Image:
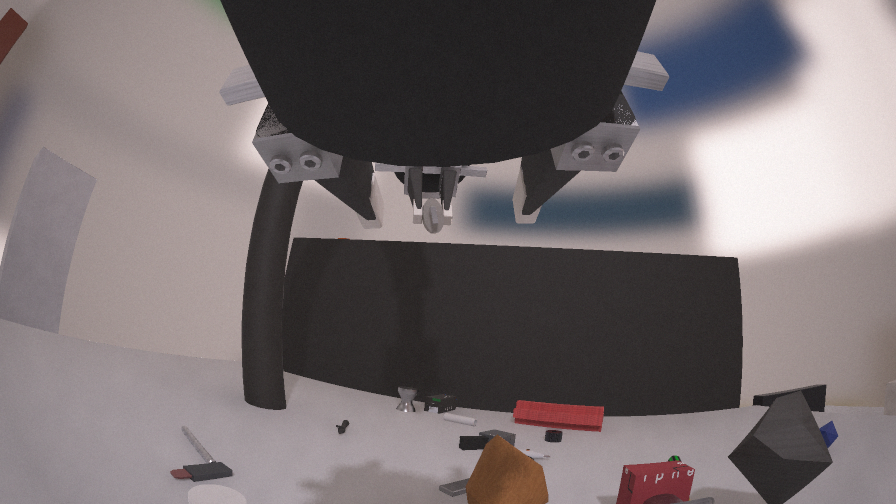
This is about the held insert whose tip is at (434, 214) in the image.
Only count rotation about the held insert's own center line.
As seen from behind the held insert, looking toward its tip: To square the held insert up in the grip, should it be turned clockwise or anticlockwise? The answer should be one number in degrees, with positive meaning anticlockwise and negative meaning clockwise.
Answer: +12
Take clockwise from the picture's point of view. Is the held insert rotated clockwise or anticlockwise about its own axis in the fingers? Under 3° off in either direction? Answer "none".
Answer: Anticlockwise
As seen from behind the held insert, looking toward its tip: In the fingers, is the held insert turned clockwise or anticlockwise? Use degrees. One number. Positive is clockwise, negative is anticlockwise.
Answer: +12
